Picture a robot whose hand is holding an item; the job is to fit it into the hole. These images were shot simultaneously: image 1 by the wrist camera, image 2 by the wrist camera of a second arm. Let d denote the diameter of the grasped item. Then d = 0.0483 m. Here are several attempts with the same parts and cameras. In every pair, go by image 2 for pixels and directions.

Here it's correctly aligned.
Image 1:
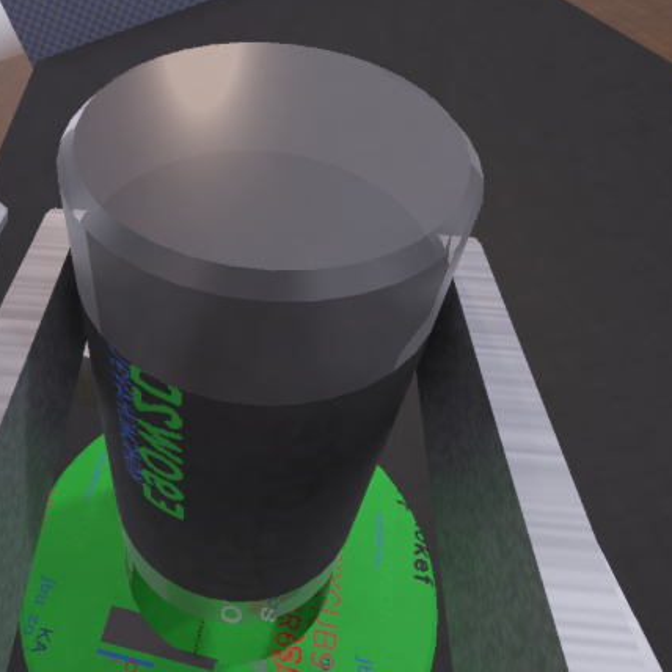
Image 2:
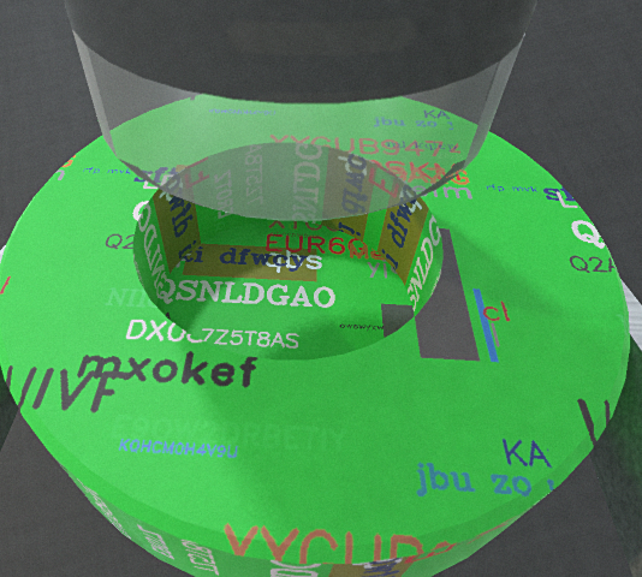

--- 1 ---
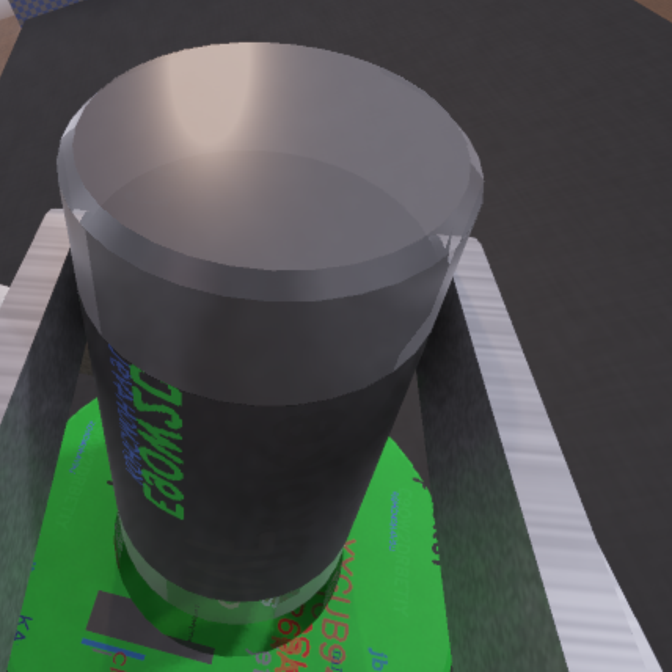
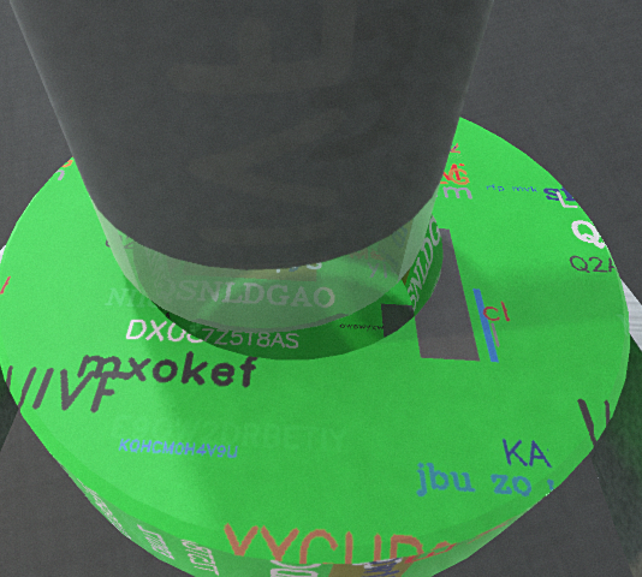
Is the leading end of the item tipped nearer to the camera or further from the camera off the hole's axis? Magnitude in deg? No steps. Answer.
Further, 2°
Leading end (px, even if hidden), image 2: (267, 211)
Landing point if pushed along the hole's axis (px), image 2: (267, 229)

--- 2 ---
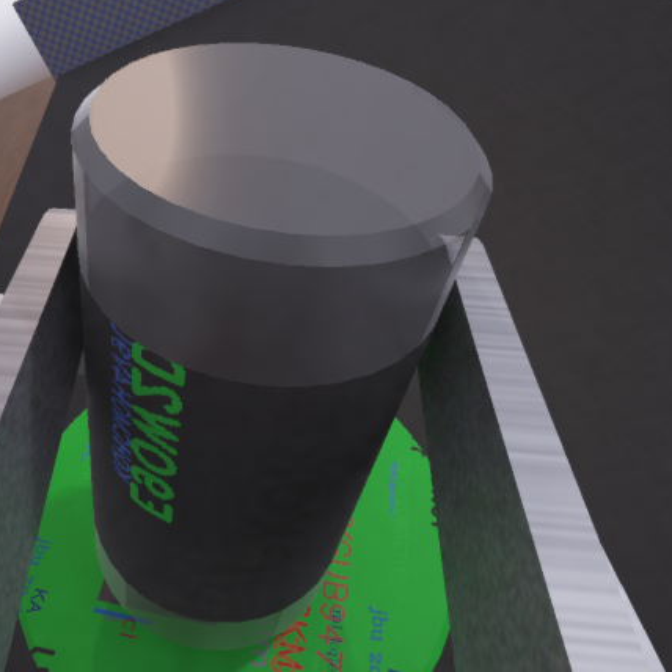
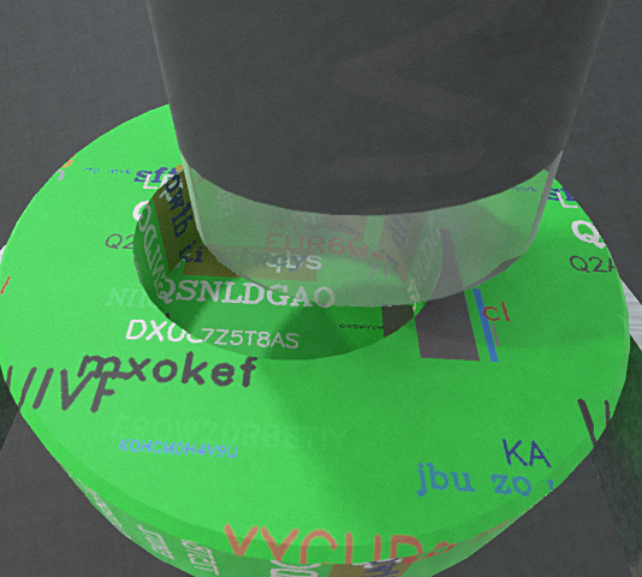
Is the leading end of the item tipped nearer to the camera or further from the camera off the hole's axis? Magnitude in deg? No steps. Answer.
Nearer, 7°
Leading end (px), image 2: (359, 203)
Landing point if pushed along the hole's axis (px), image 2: (352, 240)

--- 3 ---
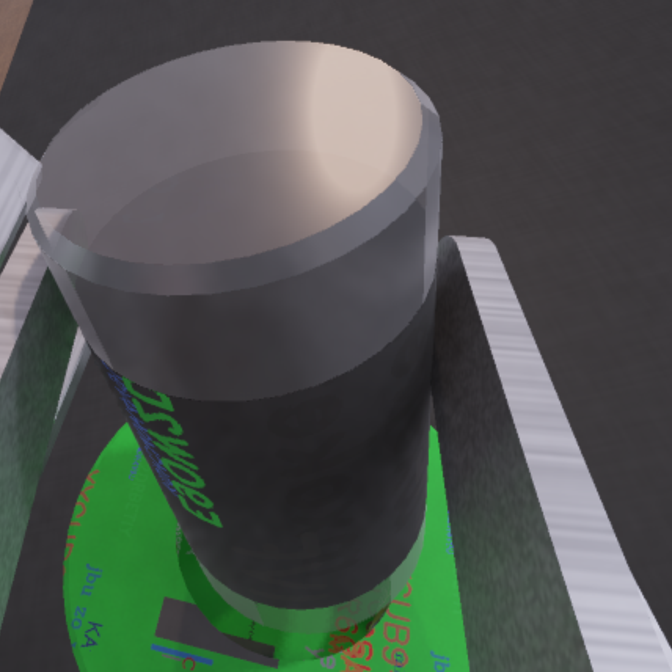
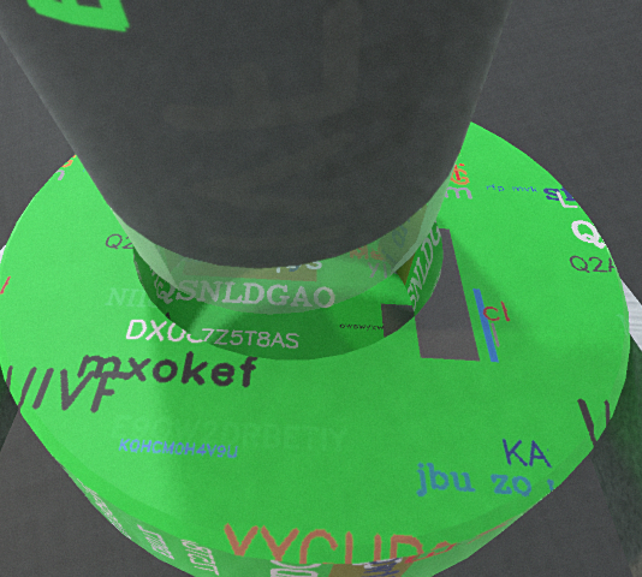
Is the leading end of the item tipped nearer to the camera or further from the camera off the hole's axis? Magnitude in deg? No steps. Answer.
Further, 14°
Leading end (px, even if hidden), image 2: (278, 174)
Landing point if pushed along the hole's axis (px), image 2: (278, 219)
